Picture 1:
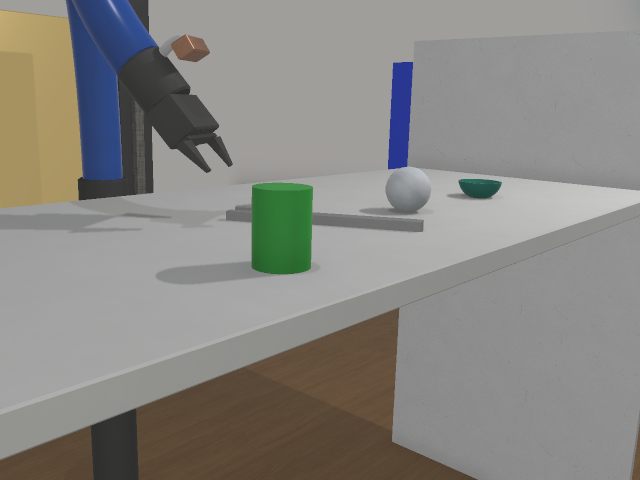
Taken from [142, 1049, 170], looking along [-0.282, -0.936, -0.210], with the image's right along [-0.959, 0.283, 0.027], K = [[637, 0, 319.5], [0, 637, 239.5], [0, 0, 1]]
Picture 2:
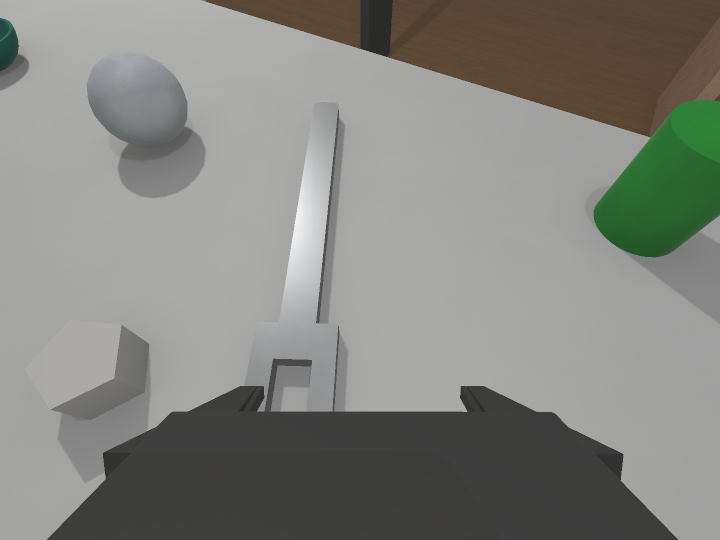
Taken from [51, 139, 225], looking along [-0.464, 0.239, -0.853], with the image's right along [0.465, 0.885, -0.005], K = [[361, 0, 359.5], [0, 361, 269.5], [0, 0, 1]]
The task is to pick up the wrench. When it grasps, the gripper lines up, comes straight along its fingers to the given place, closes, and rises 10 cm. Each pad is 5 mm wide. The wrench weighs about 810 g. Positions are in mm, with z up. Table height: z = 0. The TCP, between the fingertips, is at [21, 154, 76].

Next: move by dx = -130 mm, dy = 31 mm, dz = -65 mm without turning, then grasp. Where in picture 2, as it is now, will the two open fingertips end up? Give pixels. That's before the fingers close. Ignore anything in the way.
[264, 232] and [370, 232]

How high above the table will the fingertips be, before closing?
11 mm

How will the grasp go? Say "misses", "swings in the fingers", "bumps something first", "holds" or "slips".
holds

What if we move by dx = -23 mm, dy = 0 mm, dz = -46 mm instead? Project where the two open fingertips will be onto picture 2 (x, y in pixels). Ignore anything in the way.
[269, 373] and [415, 373]

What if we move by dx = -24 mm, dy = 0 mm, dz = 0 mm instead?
[245, 341] and [427, 341]

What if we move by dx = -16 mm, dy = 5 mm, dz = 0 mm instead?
[263, 351] and [447, 351]

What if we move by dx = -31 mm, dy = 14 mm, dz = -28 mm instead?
[281, 336] and [433, 337]
